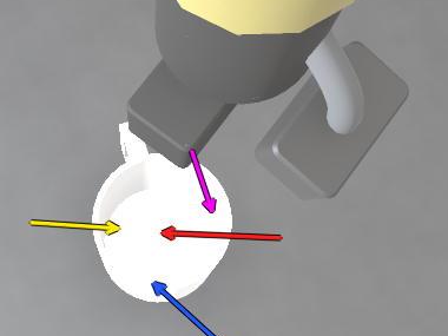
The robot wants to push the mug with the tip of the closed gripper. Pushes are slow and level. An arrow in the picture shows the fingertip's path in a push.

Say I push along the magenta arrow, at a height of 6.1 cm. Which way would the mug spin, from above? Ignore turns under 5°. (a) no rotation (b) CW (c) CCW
b
